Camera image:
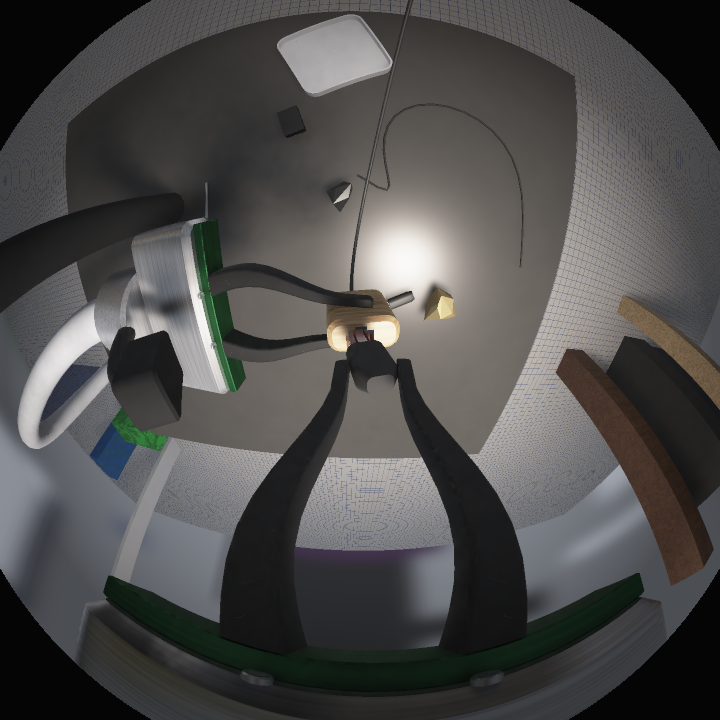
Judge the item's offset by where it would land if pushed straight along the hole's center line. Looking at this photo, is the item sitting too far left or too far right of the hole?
It's sitting too far left.
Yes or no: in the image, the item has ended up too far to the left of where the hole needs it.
Yes
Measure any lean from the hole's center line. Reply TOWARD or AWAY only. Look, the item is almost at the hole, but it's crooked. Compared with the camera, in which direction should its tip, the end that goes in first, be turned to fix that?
TOWARD
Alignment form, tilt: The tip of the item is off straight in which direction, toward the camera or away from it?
The tip is off straight by 5° away from the camera.
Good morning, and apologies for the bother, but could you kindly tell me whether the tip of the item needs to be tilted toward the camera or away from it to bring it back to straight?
Toward
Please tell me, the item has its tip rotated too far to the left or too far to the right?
Too far to the left.
